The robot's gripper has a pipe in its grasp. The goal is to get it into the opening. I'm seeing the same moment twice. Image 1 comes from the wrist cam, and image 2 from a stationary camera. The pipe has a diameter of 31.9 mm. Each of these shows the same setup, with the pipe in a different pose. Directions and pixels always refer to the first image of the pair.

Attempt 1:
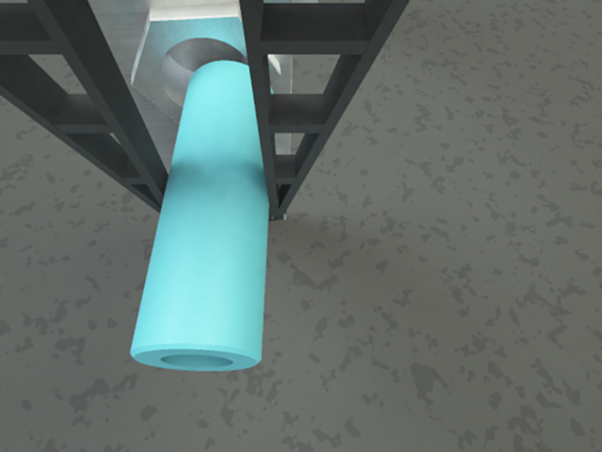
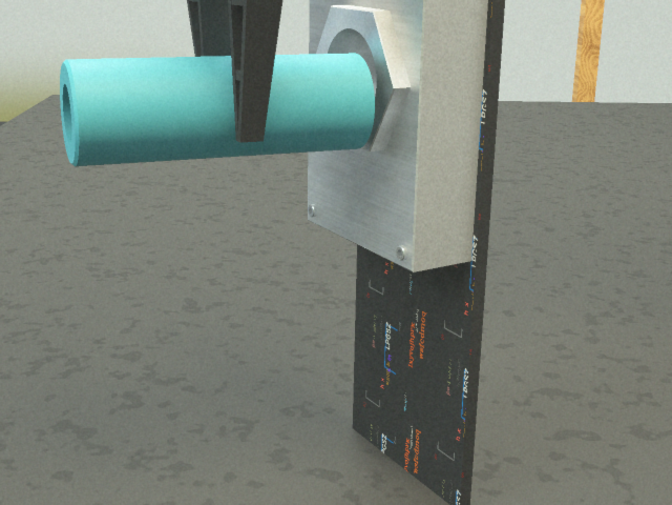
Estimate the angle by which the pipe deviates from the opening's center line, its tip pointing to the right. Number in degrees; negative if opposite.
9
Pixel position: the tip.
[231, 97]
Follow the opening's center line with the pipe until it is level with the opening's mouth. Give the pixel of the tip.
[231, 93]

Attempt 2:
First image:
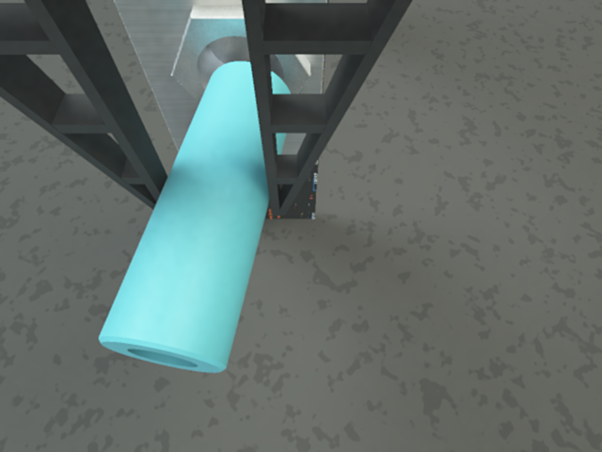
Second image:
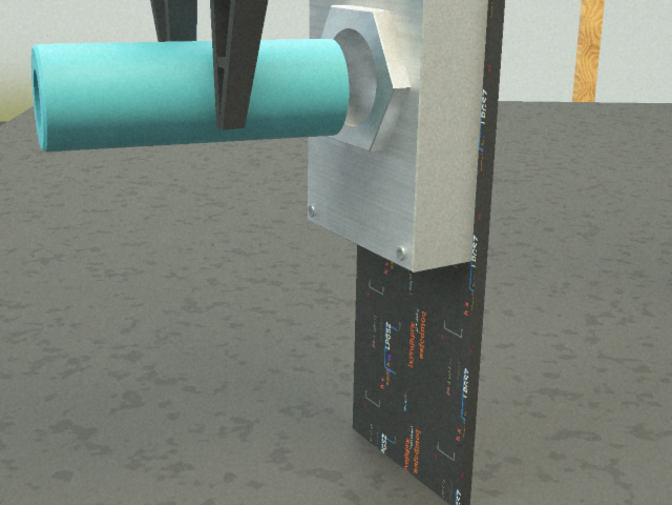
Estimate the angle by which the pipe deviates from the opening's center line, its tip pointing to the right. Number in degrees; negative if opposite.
10
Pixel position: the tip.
[251, 98]
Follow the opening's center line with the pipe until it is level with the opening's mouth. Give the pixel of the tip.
[252, 80]

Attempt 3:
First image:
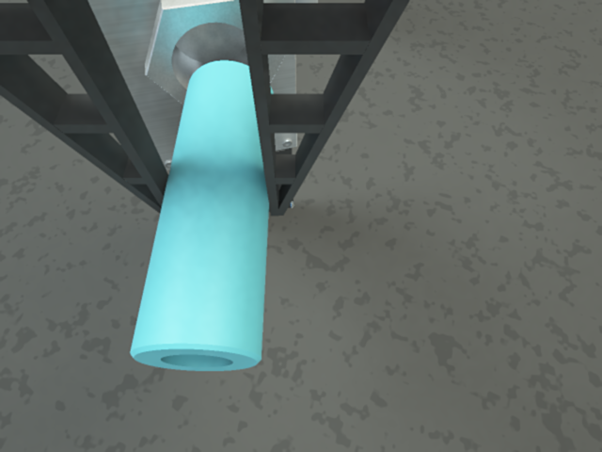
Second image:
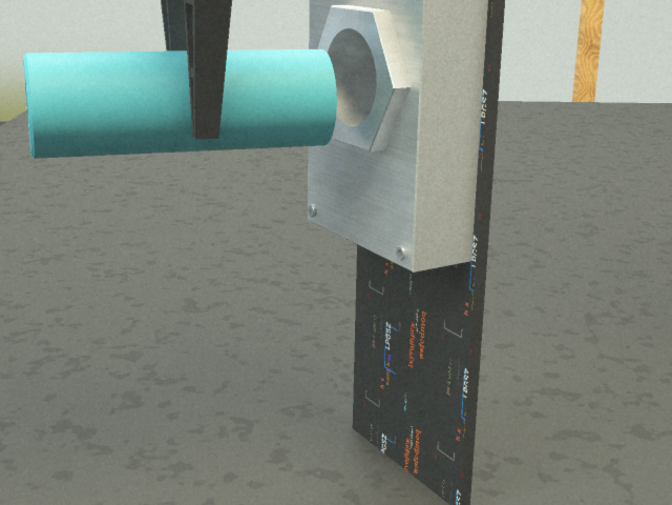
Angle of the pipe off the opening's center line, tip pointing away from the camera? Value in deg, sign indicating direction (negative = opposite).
0
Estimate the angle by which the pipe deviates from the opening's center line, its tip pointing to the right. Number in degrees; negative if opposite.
13
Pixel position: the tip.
[231, 97]
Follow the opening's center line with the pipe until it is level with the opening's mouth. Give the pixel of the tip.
[227, 75]

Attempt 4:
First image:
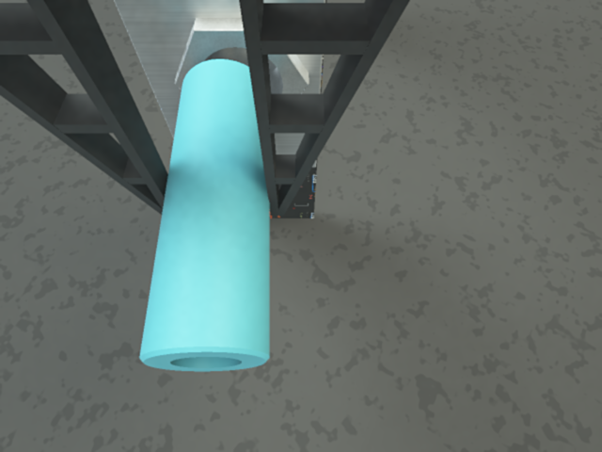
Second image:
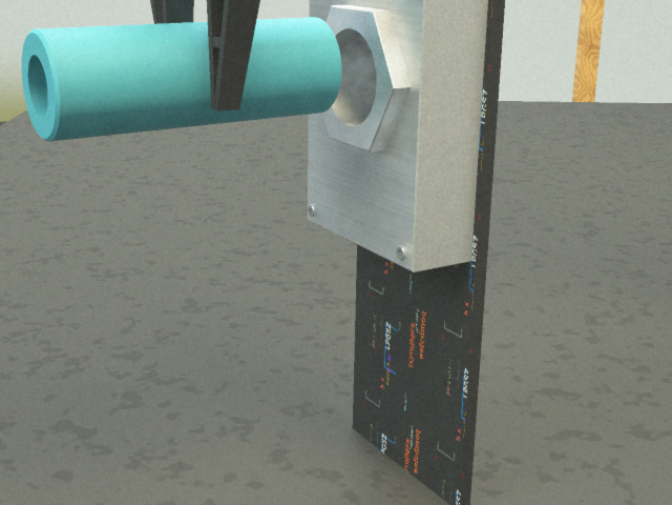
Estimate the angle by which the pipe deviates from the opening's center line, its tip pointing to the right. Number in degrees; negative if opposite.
-2
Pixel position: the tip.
[226, 96]
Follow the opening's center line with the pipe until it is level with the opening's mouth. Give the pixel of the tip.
[229, 75]
